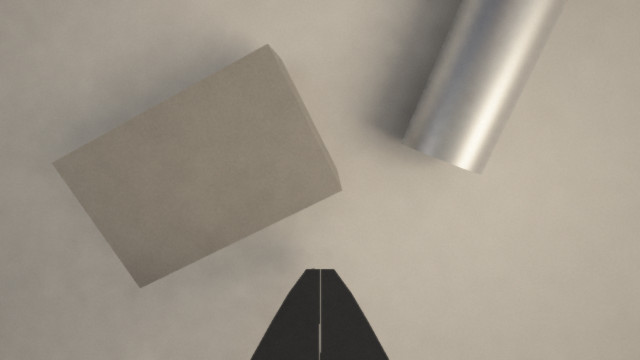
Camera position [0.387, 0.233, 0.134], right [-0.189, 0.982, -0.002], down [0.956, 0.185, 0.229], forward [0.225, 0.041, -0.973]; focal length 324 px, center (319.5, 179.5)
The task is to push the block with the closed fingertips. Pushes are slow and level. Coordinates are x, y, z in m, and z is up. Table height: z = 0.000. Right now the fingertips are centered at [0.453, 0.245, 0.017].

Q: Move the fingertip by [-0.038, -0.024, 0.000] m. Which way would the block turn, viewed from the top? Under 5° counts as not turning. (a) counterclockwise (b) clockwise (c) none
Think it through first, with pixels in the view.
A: The push goes from [320, 276] to [277, 175].
In the view, it goes mostly up.
The center of mass is at [215, 166].
The push's line passes right of the center of mass.
Pushing up, right of the center of mass, turns it counterclockwise.
Answer: a
